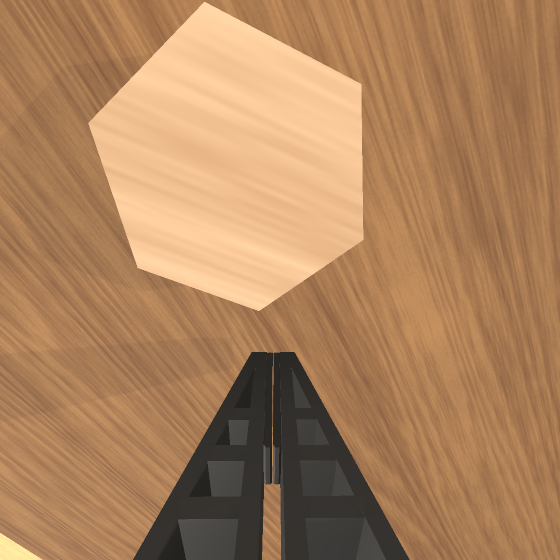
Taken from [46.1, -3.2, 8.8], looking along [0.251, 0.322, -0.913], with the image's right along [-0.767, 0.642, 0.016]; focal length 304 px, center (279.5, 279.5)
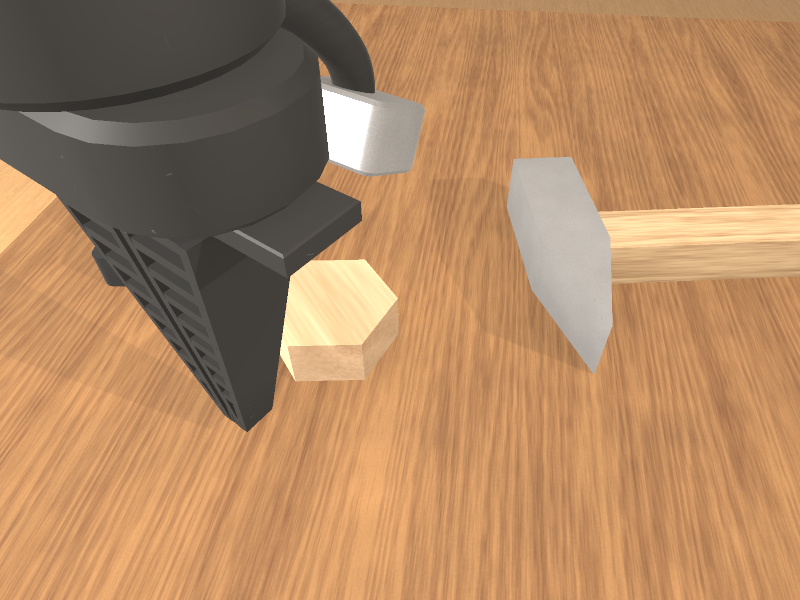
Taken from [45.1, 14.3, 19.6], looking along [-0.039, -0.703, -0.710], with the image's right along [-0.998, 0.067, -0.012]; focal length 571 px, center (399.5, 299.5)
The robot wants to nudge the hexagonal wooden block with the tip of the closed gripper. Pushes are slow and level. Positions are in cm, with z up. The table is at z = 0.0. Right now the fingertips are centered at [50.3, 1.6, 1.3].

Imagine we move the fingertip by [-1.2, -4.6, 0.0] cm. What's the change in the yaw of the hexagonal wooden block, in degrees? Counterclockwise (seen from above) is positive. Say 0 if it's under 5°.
-18

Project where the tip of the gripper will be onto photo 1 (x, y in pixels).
[191, 236]

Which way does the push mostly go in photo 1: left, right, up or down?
up

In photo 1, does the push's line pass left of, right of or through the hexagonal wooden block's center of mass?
Left of it
